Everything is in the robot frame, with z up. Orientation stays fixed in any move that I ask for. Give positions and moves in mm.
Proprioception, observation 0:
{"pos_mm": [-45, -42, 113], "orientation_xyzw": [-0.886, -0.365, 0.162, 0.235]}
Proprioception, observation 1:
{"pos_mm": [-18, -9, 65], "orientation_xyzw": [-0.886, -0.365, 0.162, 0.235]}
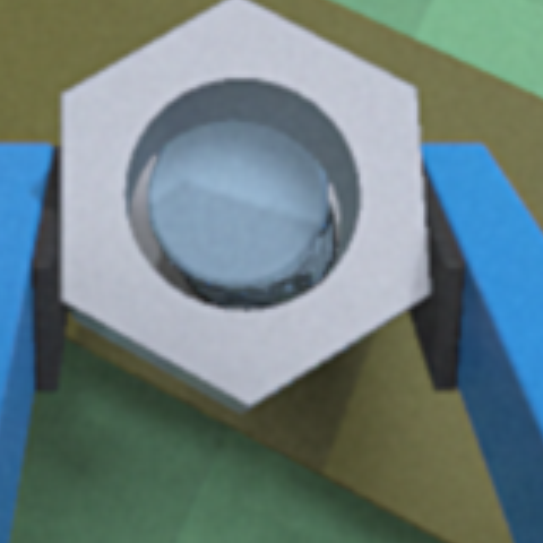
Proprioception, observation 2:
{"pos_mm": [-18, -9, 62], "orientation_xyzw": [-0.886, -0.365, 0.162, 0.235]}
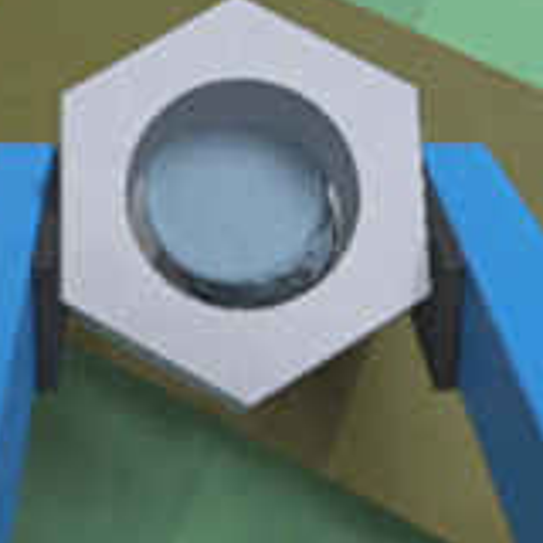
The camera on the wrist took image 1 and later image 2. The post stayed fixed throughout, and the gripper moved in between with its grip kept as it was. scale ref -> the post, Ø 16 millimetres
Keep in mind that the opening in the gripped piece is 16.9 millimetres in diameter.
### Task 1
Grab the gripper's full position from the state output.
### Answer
[-18, -9, 62]
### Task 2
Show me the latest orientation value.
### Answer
[-0.886, -0.365, 0.162, 0.235]
